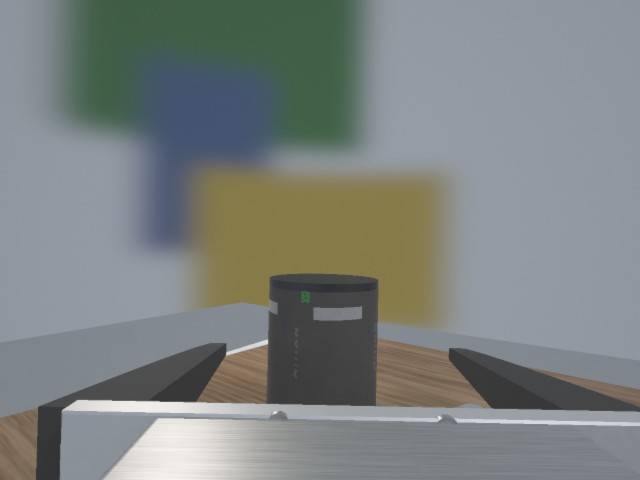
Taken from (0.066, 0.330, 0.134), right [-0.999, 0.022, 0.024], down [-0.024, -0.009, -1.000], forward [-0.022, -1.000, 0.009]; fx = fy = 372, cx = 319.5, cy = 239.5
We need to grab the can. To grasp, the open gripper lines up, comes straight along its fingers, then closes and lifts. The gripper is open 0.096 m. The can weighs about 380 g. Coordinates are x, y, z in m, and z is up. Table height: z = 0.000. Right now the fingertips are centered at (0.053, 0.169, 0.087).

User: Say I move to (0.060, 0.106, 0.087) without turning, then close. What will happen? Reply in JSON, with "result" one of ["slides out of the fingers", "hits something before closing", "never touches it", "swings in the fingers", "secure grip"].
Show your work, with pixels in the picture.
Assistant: Open fingertips: (238, 319) and (398, 323)
Their height above the table: 0.087 m
Way in: clear.
The fingers overlap it by 0.005 m from their tips.
They meet a corner or a slope.
That's too steep for friction to hold.
Answer: {"result": "slides out of the fingers"}
